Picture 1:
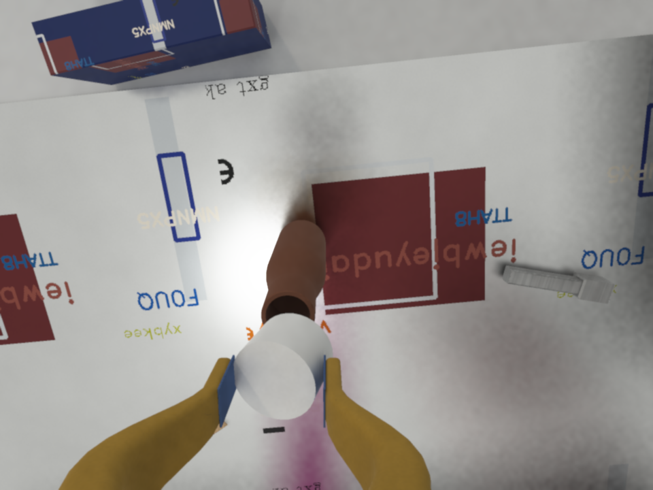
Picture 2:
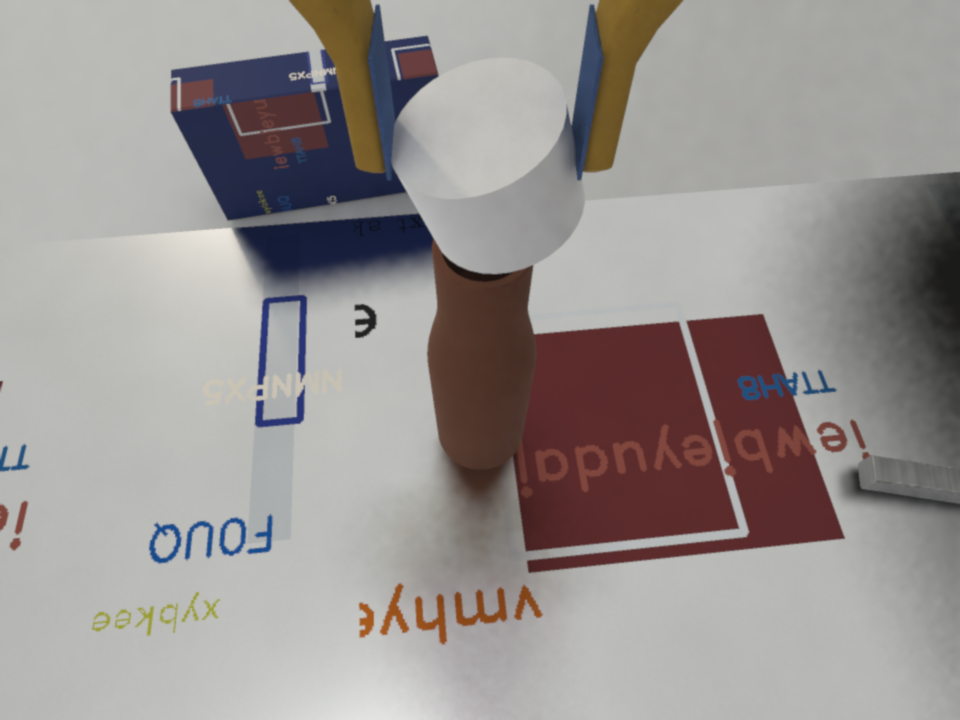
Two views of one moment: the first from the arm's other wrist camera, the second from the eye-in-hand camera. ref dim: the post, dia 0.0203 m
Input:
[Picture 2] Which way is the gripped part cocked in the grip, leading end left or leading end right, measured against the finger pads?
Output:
right

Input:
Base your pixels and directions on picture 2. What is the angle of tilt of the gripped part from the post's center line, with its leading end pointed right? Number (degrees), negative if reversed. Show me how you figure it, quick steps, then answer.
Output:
Leading end at (506, 208)
10 mm back along its center line: (491, 167)
If it were straight, that would be at (509, 164)
The difference has a component of 18.2 px left
At about 6.42 px/mm, that's 18.2 / 6.42 = 2.8 mm
Its rear end leans asin(2.8 / 10) = 16° that way, so its leading end points right
Answer: +16

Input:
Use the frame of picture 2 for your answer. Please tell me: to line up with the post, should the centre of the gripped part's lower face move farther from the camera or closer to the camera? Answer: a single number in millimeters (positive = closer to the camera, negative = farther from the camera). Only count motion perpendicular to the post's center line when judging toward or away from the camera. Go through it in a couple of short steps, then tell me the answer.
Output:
Picture 2: leading end at (506, 208), post at (483, 246)
Picture 1: leading end at (295, 348), post at (287, 316)
Let g be the gap along the axis, d the offset away from picture 2's camera, and s the offset to the right in picture 2
s ≈ 3.9 mm
In picture 2 it looks 6.5 mm out along the axis: 0.61 g + 0.79 d - 0.02 s = 6.5
In picture 1 it looks 10.3 mm out along the axis: 0.44 g - 0.89 d - 0.13 s = 10.3
Solving: g = 16.2 mm, d = -4.2 mm
Answer: -4.2

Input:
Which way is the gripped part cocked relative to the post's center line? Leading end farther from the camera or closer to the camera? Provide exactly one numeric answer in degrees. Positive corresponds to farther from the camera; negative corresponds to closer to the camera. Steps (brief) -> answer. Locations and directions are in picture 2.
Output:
Leading end at (506, 208)
10 mm back along its center line: (491, 167)
If it were straight, that would be at (509, 164)
The difference has a component of 1.5 px closer to the camera
At about 4.78 px/mm, that's 1.5 / 4.78 = 0.3 mm
Its rear end leans asin(0.3 / 10) = 2° that way, so its leading end points farther from the camera
Answer: +2
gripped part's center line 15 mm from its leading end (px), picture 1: (278, 373)
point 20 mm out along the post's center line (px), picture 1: (282, 343)
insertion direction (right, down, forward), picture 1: [0.00, -0.28, 0.96]
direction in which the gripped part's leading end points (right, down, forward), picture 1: [0.28, -0.29, 0.92]
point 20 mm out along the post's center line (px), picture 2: (484, 172)
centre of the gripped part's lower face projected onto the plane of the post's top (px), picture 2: (503, 264)
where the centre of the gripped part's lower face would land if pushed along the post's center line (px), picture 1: (298, 326)

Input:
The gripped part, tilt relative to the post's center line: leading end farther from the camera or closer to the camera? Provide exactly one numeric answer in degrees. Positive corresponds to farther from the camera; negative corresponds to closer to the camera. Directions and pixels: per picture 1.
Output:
-4

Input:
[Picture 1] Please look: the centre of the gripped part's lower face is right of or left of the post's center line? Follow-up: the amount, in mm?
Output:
right, 4.4 mm

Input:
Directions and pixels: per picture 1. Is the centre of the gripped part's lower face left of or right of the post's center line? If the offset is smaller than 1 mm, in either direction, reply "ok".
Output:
right
